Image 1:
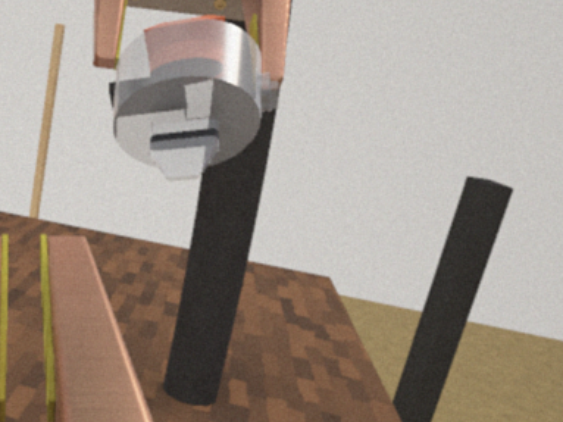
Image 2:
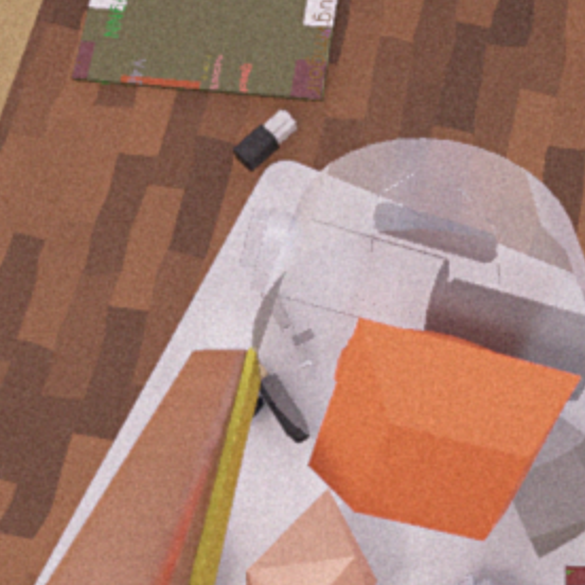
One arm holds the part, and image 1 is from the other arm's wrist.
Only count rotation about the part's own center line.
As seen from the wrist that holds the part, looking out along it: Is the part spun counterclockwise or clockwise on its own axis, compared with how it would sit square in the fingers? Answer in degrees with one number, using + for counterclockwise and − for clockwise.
-19
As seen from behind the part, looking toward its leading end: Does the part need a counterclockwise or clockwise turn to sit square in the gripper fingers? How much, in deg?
19 degrees counterclockwise
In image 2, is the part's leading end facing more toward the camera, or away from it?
away
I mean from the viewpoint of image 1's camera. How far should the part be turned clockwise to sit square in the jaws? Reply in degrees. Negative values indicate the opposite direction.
19
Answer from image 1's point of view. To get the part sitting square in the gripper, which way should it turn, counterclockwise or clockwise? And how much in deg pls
19 degrees clockwise
